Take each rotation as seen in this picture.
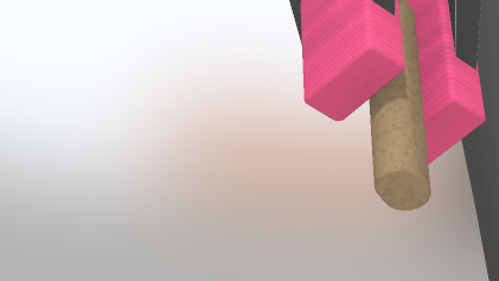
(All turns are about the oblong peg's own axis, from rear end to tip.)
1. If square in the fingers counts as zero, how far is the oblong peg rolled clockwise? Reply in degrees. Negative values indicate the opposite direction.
18
